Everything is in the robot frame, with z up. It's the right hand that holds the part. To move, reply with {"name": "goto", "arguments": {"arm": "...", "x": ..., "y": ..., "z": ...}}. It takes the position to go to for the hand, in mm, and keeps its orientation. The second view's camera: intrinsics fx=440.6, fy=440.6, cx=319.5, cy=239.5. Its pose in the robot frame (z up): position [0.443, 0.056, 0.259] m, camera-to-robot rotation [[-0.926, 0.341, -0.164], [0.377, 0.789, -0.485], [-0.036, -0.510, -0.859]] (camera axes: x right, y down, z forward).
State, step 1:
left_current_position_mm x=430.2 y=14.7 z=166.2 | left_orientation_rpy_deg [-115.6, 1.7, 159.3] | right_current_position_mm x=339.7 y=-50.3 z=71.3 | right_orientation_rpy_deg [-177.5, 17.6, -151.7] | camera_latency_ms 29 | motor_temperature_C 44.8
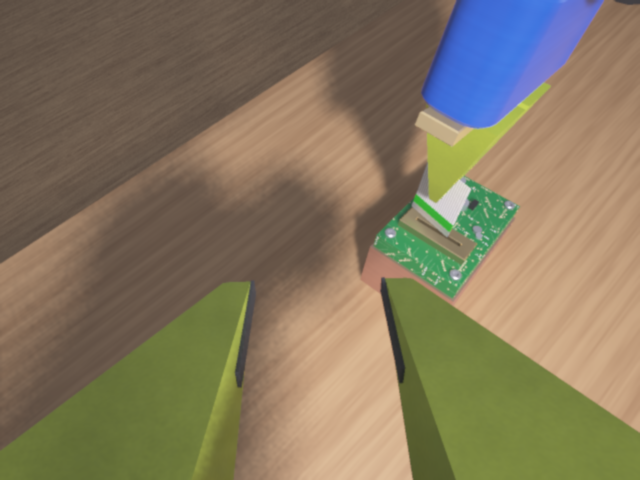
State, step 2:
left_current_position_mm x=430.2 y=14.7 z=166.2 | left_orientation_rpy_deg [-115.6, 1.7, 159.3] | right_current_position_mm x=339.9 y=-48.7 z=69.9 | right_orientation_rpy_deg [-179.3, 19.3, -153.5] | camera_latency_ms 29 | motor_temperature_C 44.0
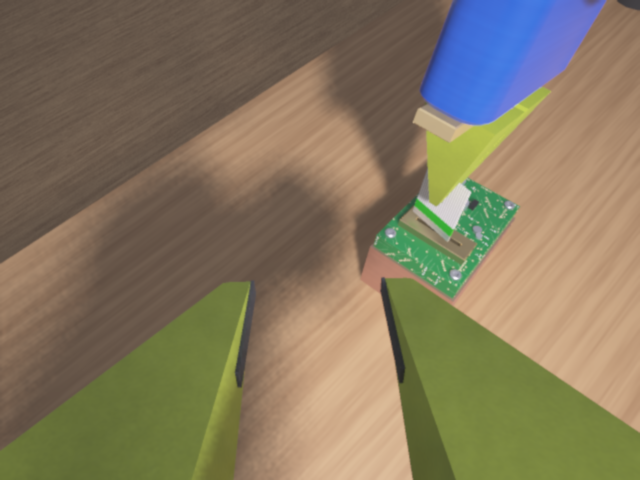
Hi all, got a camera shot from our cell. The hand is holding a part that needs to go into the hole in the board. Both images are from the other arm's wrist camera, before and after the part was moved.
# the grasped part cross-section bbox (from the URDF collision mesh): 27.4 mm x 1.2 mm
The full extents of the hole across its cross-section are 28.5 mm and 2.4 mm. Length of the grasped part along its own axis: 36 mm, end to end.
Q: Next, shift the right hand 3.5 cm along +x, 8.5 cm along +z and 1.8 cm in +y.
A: {"name": "goto", "arguments": {"arm": "right", "x": 374.9, "y": -30.7, "z": 154.9}}

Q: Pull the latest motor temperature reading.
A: 44.0 C
